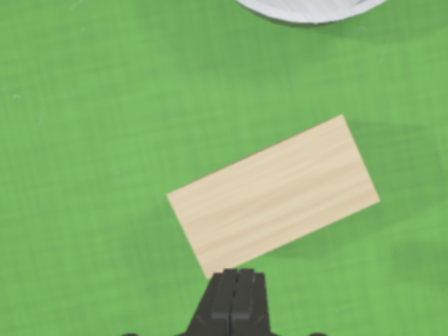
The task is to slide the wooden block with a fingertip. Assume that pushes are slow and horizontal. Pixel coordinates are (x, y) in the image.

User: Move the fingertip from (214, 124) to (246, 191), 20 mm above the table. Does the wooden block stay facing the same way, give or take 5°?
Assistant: No.
